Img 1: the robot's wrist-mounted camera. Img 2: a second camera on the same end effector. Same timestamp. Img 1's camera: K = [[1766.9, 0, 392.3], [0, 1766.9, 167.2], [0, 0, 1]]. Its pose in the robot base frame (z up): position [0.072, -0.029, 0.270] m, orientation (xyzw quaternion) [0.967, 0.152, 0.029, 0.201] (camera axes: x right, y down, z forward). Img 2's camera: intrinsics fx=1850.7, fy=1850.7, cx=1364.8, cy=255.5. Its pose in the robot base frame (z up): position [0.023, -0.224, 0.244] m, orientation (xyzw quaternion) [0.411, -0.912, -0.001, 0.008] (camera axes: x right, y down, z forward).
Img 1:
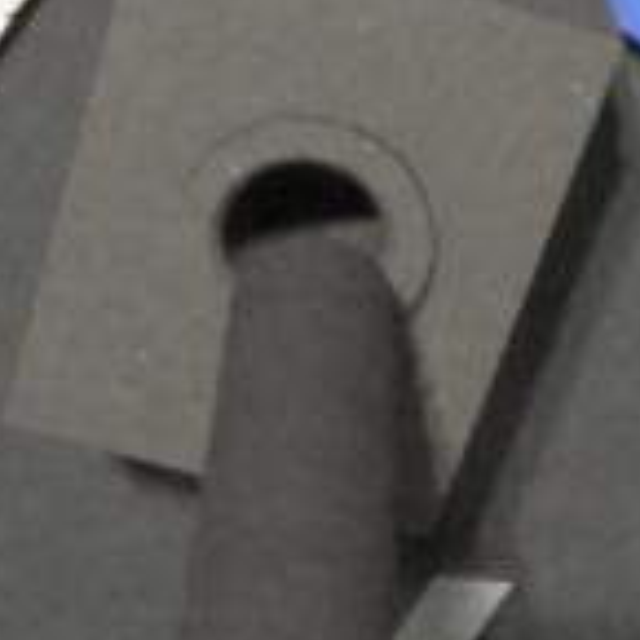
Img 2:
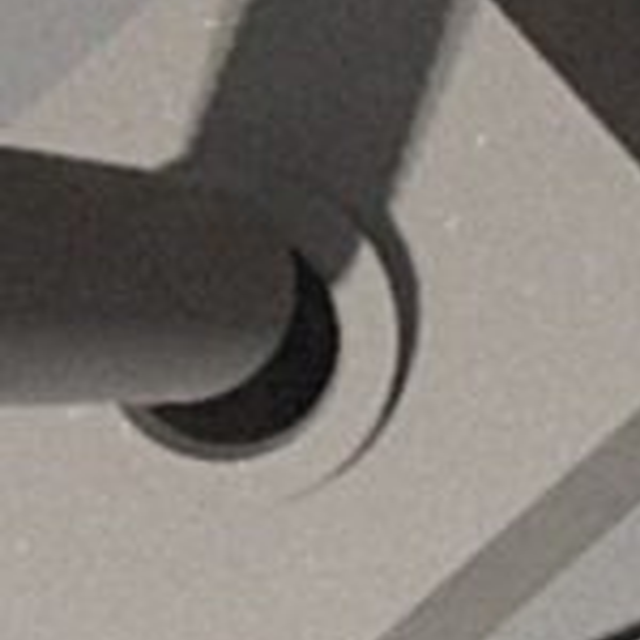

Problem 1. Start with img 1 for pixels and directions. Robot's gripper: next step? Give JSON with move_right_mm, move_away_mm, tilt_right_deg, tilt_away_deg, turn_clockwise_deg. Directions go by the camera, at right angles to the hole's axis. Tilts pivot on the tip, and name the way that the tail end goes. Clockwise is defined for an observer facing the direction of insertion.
{"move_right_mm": -2.3, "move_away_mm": -4.7, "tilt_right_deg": -1, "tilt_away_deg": -4, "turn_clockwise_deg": 0}
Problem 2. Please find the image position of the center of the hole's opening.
(302, 243)
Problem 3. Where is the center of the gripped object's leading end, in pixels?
(313, 299)
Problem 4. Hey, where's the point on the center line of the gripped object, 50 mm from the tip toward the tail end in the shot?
(294, 545)
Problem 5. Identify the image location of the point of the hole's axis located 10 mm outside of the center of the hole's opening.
(298, 277)
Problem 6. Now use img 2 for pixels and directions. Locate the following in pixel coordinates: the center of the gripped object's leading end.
(191, 289)
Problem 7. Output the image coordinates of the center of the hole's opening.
(222, 337)
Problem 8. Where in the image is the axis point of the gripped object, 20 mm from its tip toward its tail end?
(56, 280)
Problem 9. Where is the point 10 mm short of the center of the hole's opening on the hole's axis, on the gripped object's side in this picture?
(159, 343)
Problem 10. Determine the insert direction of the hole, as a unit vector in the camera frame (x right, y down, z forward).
[-0.01, -0.01, 1.00]
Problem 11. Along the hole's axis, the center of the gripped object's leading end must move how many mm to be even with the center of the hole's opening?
7 mm
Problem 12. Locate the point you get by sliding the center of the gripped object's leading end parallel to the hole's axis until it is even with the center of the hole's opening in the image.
(232, 287)
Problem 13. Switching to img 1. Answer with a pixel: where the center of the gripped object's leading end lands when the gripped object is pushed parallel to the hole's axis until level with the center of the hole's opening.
(316, 276)
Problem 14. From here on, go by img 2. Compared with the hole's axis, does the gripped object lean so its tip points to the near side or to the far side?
Far side
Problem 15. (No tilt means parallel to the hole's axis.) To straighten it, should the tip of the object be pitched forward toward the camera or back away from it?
The tip should be pitched forward toward the camera.
